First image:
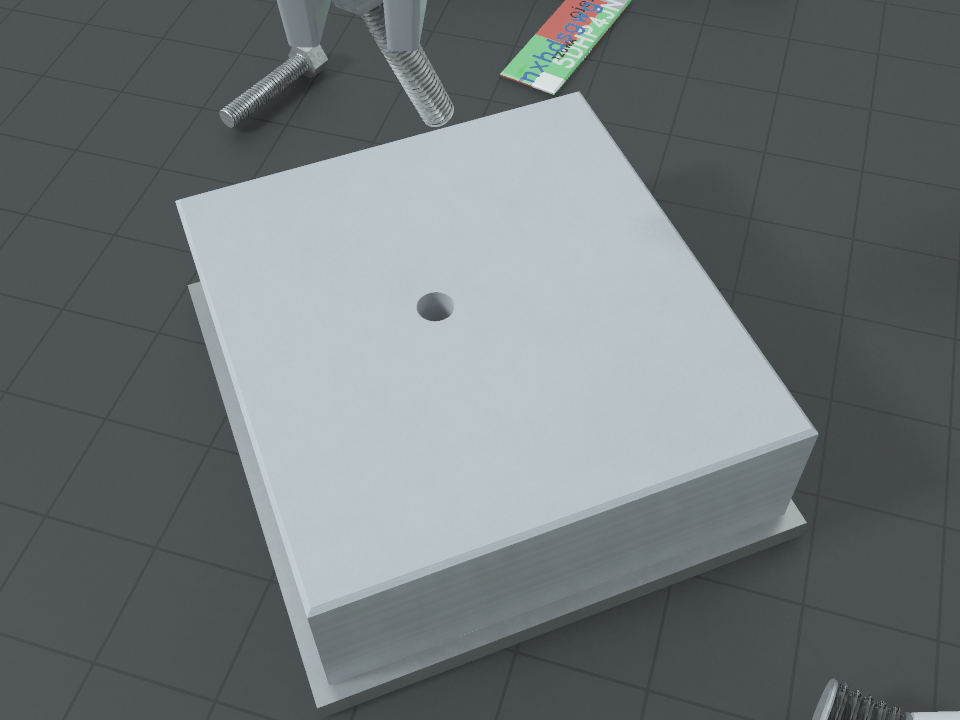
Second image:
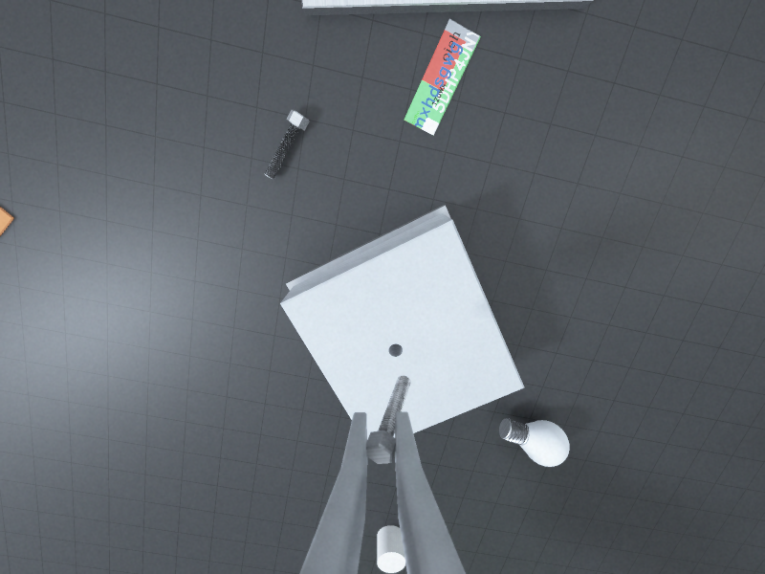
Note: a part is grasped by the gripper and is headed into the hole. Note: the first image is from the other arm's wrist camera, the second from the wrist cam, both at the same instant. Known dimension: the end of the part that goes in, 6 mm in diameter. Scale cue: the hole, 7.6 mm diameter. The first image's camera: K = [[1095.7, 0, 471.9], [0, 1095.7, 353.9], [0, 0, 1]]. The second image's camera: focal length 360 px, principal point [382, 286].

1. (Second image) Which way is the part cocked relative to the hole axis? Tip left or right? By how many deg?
right, 18 deg
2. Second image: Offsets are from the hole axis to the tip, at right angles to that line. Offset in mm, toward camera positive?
8 mm
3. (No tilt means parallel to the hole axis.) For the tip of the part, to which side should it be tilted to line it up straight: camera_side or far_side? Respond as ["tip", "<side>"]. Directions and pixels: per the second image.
["tip", "far_side"]
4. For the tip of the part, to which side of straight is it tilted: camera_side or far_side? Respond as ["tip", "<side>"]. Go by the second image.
["tip", "camera_side"]
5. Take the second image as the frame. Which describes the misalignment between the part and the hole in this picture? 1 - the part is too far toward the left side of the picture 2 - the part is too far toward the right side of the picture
2
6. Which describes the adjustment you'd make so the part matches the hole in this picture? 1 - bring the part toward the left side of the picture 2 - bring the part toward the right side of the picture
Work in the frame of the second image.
1
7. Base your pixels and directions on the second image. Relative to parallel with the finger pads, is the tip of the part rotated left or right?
right
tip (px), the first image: [438, 114]
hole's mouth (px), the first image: [435, 306]
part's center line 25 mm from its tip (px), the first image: [381, 14]
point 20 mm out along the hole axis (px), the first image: [430, 237]
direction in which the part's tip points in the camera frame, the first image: [0.33, 0.43, 0.84]
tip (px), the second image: [404, 380]
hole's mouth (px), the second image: [395, 350]
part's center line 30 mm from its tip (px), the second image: [383, 439]
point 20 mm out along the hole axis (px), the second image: [397, 369]
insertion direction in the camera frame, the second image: [-0.01, -0.30, 0.95]
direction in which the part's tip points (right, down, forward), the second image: [0.29, -0.47, 0.84]
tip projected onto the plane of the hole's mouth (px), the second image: [398, 336]
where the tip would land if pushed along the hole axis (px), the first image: [447, 277]
